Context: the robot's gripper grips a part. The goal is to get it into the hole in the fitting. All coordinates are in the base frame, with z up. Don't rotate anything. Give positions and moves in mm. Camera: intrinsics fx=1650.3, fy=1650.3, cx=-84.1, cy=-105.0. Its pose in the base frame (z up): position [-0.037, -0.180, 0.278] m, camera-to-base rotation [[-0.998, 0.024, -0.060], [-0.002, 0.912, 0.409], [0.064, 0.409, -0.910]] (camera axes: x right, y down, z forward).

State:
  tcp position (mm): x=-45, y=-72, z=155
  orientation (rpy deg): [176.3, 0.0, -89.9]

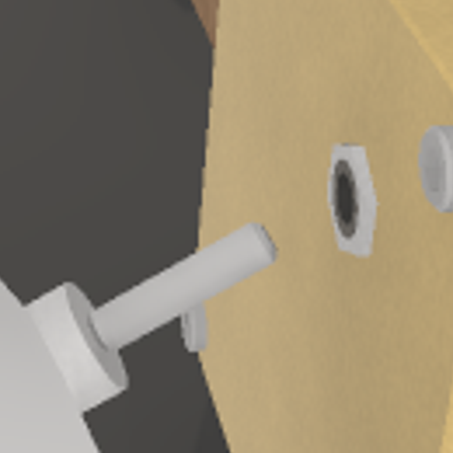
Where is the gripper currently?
x=-45, y=-72, z=155
